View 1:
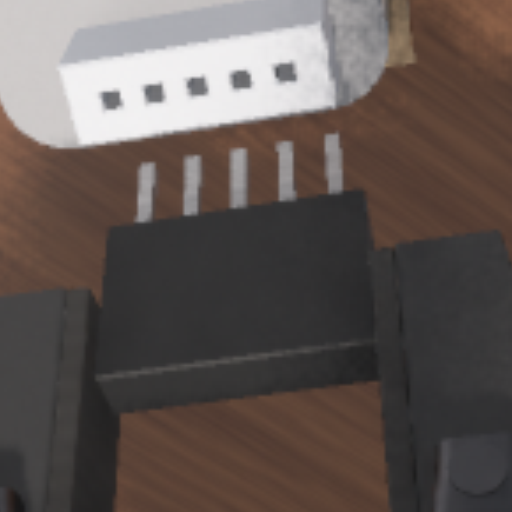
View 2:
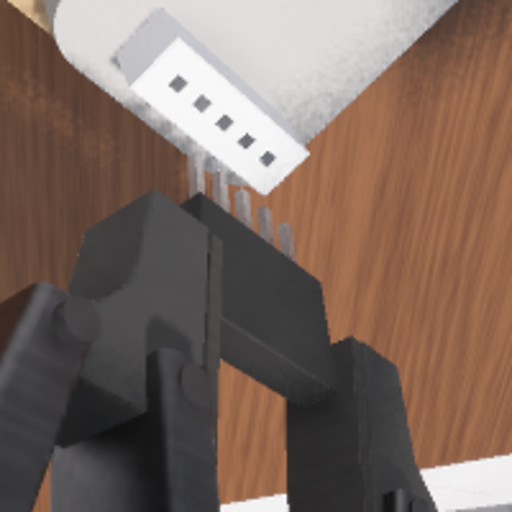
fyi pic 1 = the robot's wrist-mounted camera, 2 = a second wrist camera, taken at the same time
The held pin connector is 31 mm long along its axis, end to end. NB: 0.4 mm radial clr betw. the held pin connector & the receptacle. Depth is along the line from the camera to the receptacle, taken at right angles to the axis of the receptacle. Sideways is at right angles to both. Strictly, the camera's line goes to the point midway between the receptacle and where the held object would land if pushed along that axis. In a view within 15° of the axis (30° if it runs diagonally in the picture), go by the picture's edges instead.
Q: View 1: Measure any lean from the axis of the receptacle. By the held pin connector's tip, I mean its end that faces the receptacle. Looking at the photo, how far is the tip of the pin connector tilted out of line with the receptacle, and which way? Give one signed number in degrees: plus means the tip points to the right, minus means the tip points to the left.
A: -7°

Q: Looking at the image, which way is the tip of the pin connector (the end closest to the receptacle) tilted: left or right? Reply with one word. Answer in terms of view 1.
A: left

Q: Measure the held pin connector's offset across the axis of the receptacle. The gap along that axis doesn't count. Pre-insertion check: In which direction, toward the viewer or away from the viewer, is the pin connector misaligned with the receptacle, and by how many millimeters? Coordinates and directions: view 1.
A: Away from the viewer, 2 mm

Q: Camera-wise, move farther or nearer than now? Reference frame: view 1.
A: Nearer

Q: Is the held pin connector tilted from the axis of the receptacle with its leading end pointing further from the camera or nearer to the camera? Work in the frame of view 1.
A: nearer

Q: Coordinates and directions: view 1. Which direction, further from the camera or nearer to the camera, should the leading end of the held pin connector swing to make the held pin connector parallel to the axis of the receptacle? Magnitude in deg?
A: 15 deg further
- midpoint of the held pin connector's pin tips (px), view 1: [239, 154]
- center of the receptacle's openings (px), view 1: [197, 87]
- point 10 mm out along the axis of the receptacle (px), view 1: [187, 125]
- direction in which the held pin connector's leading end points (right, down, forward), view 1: [0.01, -0.72, 0.69]
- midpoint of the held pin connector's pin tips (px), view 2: [241, 193]
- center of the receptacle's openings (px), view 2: [225, 123]
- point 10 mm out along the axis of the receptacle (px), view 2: [242, 156]
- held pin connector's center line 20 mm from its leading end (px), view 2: [252, 298]
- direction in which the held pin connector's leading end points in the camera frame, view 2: [-0.07, -0.75, 0.66]
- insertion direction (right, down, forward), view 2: [-0.27, -0.58, 0.77]
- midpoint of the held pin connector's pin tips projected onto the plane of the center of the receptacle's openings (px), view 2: [225, 161]
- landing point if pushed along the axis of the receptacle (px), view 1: [246, 116]

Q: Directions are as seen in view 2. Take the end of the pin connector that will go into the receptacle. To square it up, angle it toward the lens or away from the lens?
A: Away from the lens

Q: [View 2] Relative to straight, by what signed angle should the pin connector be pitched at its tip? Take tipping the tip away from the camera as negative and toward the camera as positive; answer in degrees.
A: -7°
